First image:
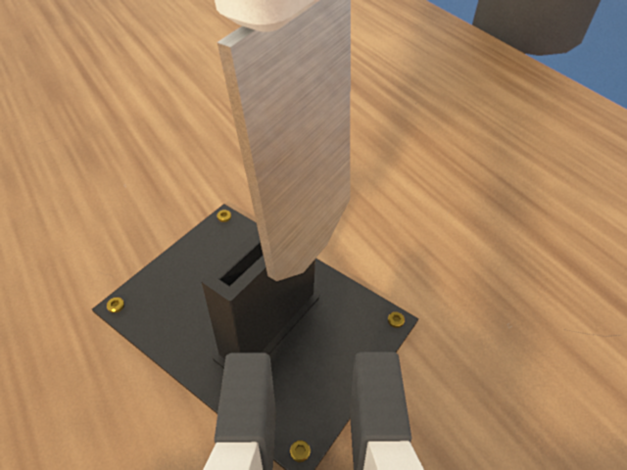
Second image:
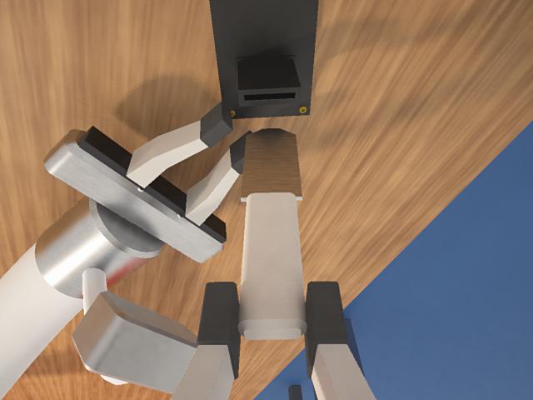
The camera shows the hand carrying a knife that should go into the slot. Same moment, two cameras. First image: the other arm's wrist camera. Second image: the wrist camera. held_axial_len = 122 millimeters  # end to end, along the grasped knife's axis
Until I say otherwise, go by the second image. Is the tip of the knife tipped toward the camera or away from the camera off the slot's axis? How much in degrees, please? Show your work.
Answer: Tip at (271, 129)
50 mm back along its center line: (271, 185)
If it were straight, that would be at (279, 188)
The difference has a component of 4.3 px toward the camera
At about 1.53 px/mm, that's 4.3 / 1.53 = 2.8 mm
Its rear end leans asin(2.8 / 50) = 3° that way, so its tip points away from the camera
Answer: away, 3°
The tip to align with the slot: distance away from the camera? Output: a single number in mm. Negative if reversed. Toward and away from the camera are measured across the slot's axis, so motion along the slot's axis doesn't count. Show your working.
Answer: The second image: tip at (271, 129), slot at (270, 96)
The first image: tip at (313, 257), slot at (262, 246)
Let g be the gap along the axis, d the offset away from the second image's camera, and s the offset to the right in the second image
s ≈ -2.1 mm
In the second image it looks 17.8 mm out along the axis: 0.49 g + 0.87 d + 0.01 s = 17.8
In the first image it looks -3.5 mm out along the axis: 0.65 g - 0.46 d + 0.61 s = -3.5
Solving: g = 7.9 mm, d = 16.0 mm
Answer: -16.0
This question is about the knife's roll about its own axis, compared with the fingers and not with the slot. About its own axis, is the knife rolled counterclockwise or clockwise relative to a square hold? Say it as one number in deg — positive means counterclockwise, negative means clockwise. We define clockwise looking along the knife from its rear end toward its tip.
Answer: +1
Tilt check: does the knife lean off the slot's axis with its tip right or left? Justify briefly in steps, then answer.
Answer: Tip at (271, 129)
50 mm back along its center line: (271, 185)
If it were straight, that would be at (279, 188)
The difference has a component of 7.3 px left
At about 2.11 px/mm, that's 7.3 / 2.11 = 3.5 mm
Its rear end leans asin(3.5 / 50) = 4° that way, so its tip points right
Answer: right
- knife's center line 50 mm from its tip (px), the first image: (295, 62)
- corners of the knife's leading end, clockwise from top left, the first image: (323, 242), (327, 244), (303, 272), (299, 270)
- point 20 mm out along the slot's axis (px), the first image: (258, 189)
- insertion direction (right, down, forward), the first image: [-0.02, 0.67, 0.74]
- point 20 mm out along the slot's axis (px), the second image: (272, 116)
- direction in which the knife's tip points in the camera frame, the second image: [0.00, -0.68, 0.74]
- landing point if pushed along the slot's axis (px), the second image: (269, 121)
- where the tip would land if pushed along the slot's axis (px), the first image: (312, 277)
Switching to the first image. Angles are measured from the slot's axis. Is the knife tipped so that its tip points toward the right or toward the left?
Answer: Its tip points toward the right.
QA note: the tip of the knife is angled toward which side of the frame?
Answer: Right
